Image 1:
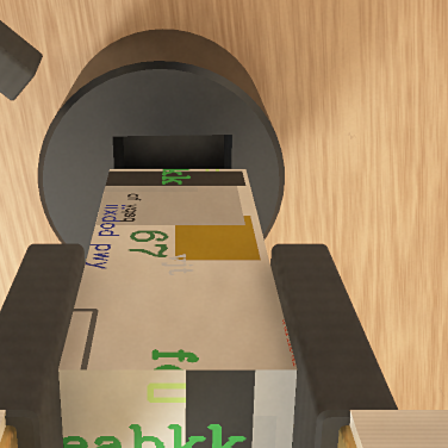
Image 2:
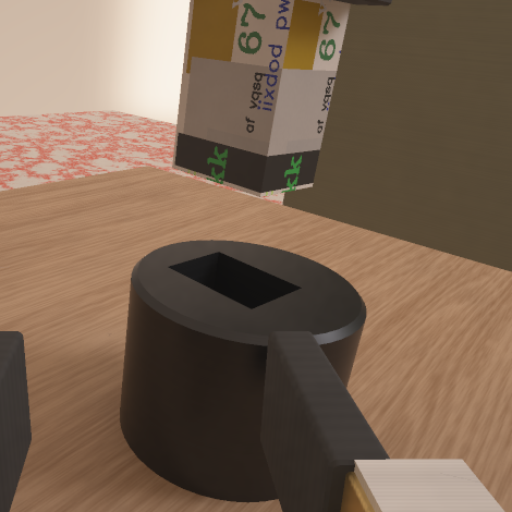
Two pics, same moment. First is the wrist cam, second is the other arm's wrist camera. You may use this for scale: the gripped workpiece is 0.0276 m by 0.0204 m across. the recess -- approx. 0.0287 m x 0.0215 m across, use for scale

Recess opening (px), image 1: (173, 177)
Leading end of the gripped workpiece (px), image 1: (177, 215)
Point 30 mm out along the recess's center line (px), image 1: (172, 230)
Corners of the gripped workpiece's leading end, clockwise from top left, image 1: (109, 169), (245, 169), (242, 259), (112, 259)
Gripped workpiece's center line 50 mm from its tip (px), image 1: (177, 362)
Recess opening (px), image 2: (233, 277)
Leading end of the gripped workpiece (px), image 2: (240, 177)
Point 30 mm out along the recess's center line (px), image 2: (251, 165)
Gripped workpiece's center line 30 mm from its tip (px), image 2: (261, 46)
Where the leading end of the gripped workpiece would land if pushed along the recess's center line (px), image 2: (225, 277)
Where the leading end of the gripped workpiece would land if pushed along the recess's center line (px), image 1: (177, 169)

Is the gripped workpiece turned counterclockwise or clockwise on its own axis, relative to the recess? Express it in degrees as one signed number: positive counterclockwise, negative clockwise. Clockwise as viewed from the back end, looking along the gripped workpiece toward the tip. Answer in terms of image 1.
-1

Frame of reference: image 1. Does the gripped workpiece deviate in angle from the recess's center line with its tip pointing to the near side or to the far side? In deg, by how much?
0°

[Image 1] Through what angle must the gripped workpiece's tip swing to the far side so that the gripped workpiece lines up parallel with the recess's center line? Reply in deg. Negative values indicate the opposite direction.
0

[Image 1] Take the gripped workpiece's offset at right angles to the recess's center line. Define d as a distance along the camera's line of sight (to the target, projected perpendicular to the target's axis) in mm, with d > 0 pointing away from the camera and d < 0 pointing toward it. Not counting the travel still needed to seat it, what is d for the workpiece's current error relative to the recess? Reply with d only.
-2

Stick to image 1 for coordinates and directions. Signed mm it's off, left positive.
-1 mm
